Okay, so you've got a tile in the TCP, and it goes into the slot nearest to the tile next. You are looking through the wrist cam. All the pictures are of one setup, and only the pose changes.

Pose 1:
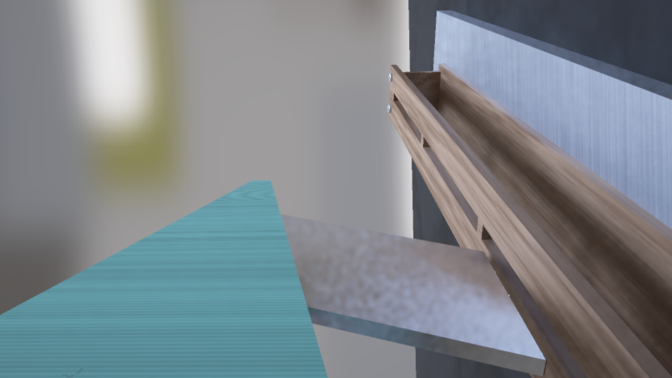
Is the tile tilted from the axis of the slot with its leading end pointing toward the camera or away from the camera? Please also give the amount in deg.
toward, 8°
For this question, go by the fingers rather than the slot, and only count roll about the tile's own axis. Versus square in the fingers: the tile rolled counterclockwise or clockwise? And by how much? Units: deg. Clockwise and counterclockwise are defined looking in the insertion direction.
counterclockwise, 18°
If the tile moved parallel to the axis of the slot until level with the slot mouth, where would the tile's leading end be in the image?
[549, 293]

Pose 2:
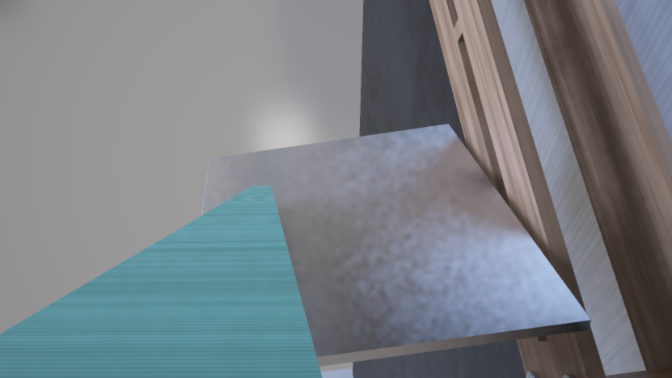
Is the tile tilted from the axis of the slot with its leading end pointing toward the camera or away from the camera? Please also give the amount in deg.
toward, 1°
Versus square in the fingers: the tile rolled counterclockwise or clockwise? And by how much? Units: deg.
clockwise, 10°
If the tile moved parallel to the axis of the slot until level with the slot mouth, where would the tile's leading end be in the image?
[511, 198]

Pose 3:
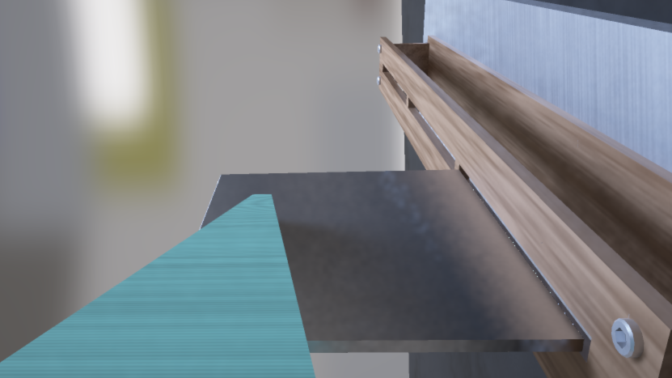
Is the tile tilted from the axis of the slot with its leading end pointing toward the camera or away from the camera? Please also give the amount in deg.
0°
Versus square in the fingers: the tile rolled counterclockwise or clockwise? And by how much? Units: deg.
0°
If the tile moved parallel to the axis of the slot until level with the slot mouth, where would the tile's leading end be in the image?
[504, 234]

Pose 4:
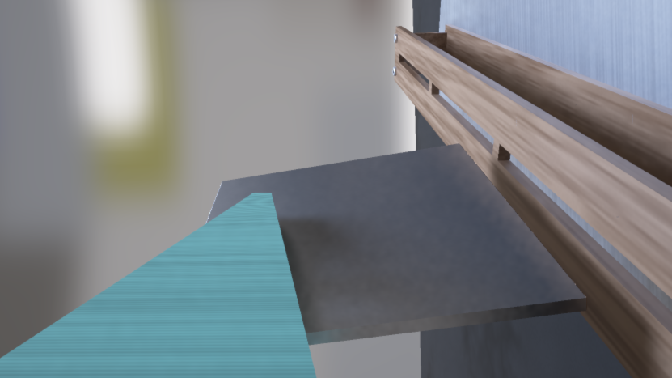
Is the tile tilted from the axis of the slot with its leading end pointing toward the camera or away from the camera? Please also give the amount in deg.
toward, 4°
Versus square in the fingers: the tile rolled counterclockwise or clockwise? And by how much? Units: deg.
0°
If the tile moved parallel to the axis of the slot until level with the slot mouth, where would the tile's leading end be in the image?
[544, 201]

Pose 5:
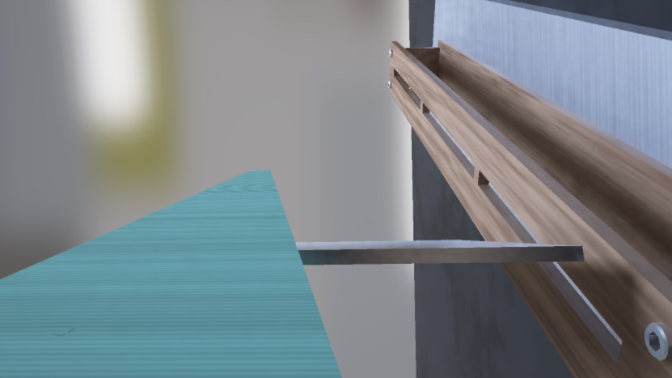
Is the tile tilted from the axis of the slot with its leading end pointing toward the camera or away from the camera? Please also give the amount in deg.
0°
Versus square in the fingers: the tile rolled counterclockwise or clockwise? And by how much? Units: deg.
counterclockwise, 28°
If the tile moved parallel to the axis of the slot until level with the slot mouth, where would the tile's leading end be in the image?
[534, 246]

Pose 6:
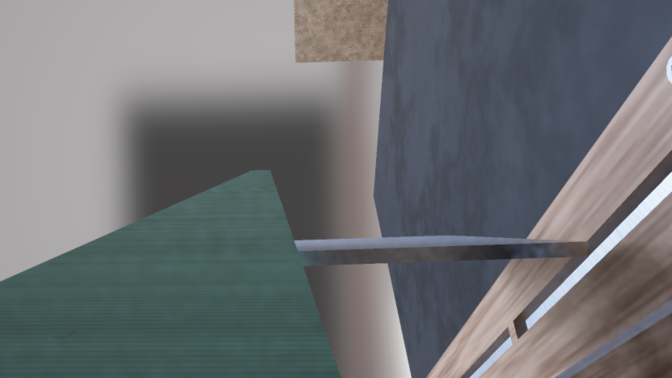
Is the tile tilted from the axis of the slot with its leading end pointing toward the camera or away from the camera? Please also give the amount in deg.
away, 2°
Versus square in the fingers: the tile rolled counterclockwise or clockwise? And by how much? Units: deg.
counterclockwise, 28°
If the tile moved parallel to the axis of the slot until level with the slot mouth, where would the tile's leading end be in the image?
[538, 241]

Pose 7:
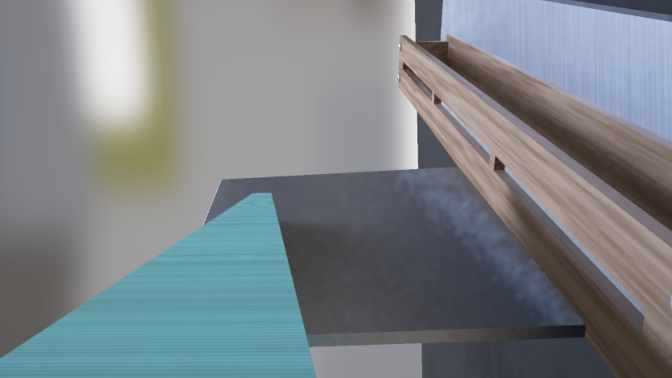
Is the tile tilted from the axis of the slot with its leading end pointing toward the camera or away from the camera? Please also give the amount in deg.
toward, 1°
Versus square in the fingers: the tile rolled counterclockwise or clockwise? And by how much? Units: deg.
counterclockwise, 1°
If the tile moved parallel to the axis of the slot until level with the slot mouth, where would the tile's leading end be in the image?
[563, 226]

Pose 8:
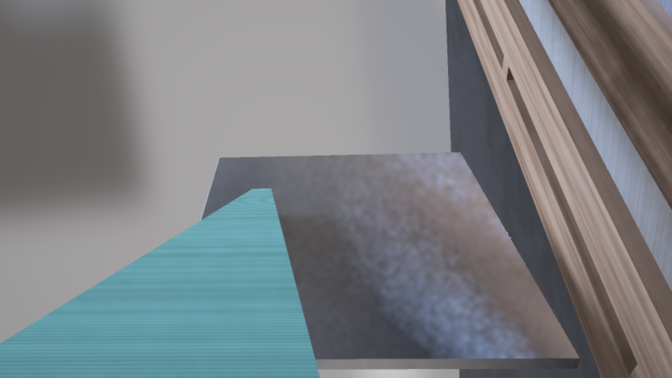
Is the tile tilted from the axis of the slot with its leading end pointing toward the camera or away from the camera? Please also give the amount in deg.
away, 7°
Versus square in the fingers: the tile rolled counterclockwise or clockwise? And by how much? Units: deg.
clockwise, 7°
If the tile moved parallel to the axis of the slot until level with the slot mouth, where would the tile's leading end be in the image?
[551, 226]
